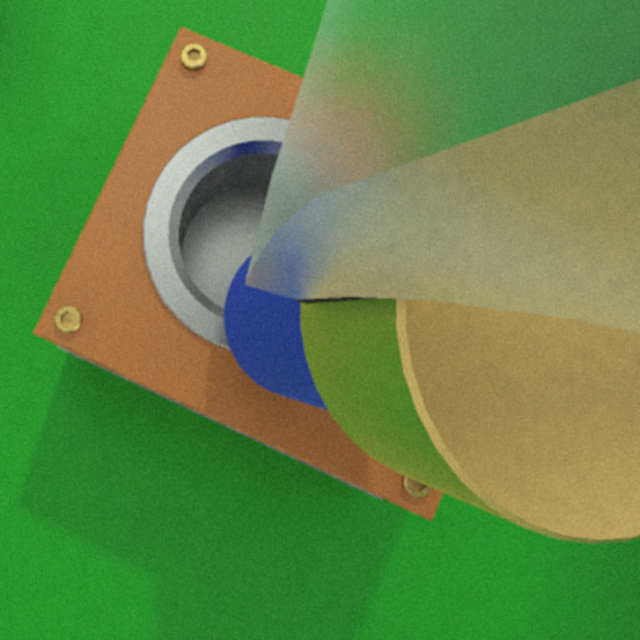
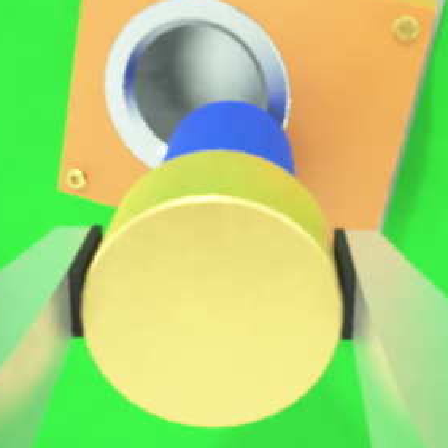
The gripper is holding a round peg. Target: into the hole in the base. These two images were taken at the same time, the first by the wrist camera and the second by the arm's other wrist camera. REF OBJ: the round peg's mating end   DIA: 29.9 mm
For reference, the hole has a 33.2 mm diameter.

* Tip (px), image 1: (301, 316)
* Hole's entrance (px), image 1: (263, 232)
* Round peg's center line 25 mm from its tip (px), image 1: (370, 315)
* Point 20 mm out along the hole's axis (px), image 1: (276, 204)
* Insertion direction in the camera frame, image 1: [0.04, 0.11, 0.99]
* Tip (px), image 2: (229, 160)
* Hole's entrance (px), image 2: (193, 93)
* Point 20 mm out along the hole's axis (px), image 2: (162, 115)
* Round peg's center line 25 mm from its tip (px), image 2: (224, 205)
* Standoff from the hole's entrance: 4 mm
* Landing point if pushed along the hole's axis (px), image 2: (234, 155)
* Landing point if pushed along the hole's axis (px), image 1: (298, 318)

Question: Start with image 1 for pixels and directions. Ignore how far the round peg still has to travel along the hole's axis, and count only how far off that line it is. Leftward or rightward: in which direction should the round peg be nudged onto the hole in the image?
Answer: Leftward

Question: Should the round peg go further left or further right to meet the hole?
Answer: left

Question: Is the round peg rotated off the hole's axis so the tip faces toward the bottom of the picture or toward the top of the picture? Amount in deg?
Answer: 5 degrees up

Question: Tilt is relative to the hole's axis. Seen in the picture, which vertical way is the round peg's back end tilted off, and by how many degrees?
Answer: Down, 5°

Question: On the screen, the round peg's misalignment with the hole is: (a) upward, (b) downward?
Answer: (b) downward

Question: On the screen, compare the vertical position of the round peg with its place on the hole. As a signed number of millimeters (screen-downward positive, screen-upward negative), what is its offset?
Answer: +17 mm

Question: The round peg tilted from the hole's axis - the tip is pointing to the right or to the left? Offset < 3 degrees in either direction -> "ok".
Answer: Left

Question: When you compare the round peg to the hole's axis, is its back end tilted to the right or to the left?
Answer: Right

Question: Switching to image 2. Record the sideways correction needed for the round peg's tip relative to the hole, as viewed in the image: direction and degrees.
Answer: Right, 14°

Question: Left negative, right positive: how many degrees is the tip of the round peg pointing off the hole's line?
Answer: -14°

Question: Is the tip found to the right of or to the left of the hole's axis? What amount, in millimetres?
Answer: 10 mm right

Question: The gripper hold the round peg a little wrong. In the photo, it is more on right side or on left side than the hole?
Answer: Right side
